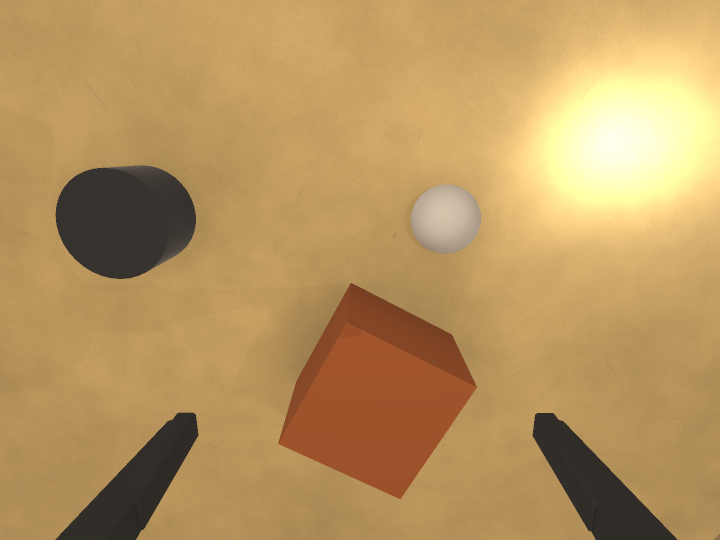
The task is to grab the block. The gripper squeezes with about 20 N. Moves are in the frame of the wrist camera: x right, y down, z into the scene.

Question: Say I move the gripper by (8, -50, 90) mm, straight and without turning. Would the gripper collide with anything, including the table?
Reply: No

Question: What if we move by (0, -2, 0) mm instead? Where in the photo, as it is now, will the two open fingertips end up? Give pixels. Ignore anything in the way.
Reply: (197, 416) and (533, 416)

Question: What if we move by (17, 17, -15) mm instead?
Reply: (247, 526) and (635, 527)
